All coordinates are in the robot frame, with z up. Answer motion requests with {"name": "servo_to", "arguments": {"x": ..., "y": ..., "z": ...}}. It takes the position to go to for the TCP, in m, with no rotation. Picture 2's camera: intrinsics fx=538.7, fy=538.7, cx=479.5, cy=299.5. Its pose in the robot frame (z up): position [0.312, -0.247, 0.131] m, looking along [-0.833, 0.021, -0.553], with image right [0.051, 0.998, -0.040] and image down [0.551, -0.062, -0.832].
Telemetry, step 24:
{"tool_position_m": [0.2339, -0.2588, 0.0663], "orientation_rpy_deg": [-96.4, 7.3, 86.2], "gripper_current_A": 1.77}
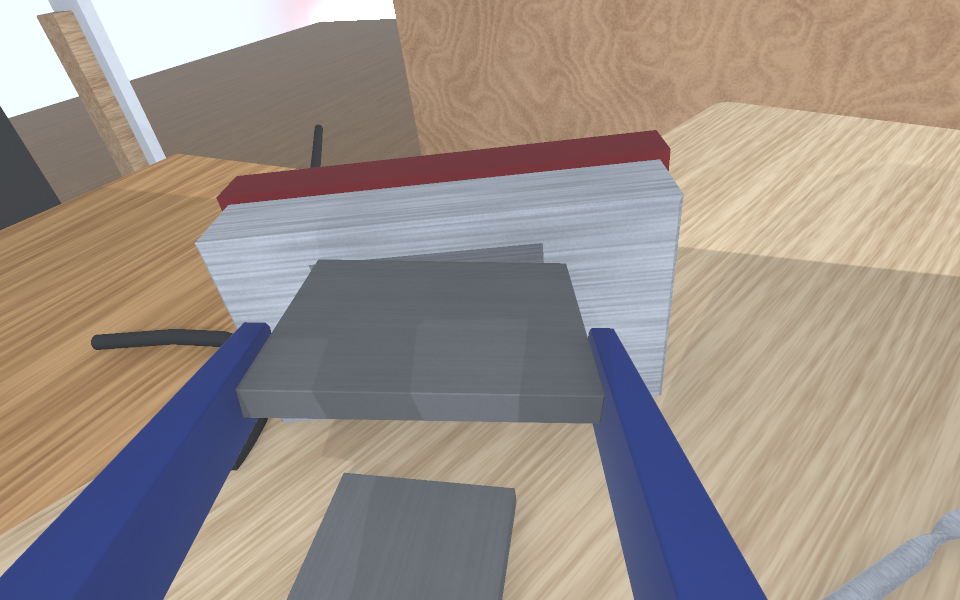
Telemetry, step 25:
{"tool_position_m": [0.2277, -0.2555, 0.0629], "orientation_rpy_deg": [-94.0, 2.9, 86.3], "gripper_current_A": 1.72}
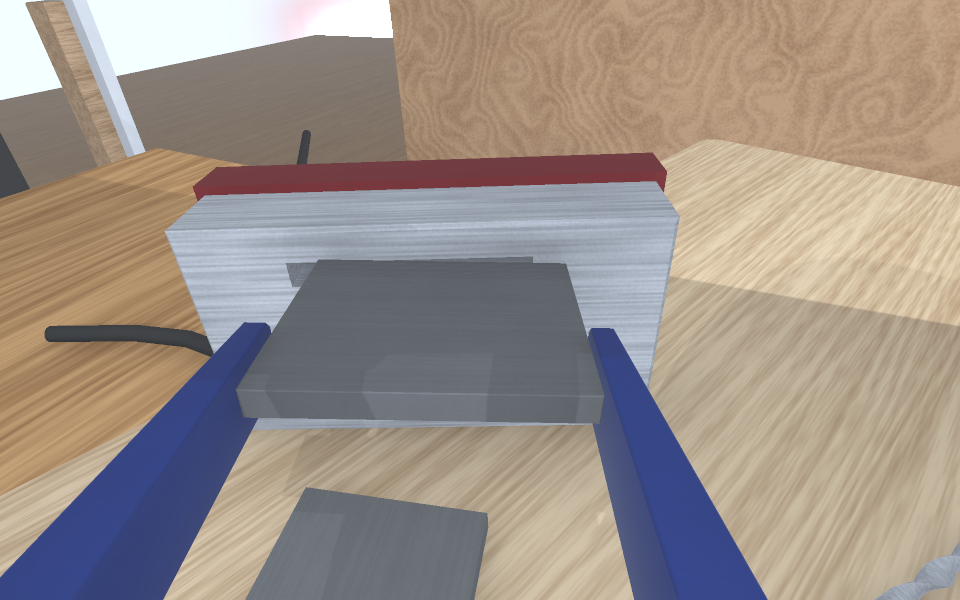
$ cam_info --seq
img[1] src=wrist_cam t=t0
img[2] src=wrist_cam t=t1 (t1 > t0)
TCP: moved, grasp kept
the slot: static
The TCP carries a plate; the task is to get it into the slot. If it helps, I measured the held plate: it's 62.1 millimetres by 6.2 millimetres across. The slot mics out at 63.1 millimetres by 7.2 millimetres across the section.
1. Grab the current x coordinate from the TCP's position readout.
0.2277 m
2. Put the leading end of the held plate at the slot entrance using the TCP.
{"name": "servo_to", "arguments": {"x": 0.2257, "y": -0.2639, "z": 0.0624}}
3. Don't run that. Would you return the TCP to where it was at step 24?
{"name": "servo_to", "arguments": {"x": 0.2339, "y": -0.2588, "z": 0.0663}}
